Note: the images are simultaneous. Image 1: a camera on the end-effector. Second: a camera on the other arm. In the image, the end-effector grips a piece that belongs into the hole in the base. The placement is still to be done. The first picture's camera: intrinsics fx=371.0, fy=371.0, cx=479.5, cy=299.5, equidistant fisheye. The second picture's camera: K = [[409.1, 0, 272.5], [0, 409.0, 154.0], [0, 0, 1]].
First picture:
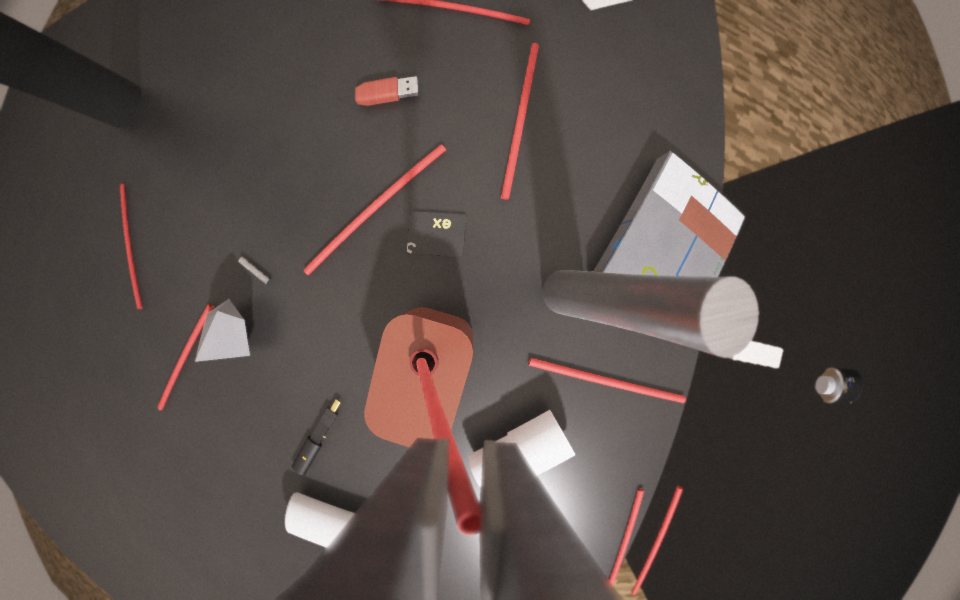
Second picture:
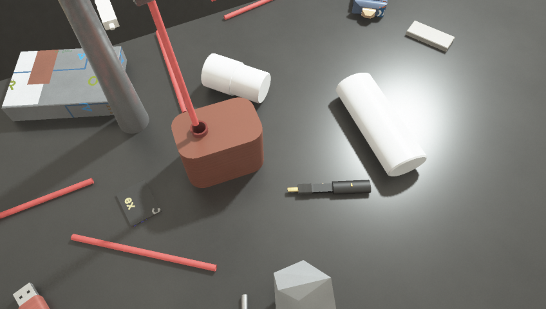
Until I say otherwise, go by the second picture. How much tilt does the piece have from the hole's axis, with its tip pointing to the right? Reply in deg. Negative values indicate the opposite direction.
+3
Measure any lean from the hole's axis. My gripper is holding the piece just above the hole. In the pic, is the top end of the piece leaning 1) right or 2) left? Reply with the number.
2
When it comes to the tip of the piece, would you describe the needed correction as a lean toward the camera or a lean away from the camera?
Away
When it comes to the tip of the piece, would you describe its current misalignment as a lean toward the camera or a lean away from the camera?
Toward
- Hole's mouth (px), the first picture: (423, 363)
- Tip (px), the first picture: (421, 362)
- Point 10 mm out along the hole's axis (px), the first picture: (420, 368)
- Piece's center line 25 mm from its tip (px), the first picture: (425, 378)
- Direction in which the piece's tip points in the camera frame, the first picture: [-0.22, -0.06, 0.97]
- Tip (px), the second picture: (195, 123)
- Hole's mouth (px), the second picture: (198, 127)
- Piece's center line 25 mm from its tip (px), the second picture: (186, 97)
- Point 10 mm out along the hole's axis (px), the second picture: (196, 119)
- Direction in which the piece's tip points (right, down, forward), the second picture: [0.12, 0.66, 0.75]
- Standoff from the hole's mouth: 5.7 mm
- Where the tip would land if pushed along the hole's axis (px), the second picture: (197, 128)
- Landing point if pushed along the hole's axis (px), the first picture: (423, 360)
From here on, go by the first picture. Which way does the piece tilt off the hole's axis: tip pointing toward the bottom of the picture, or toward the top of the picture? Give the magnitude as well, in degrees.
Up, 1 degree
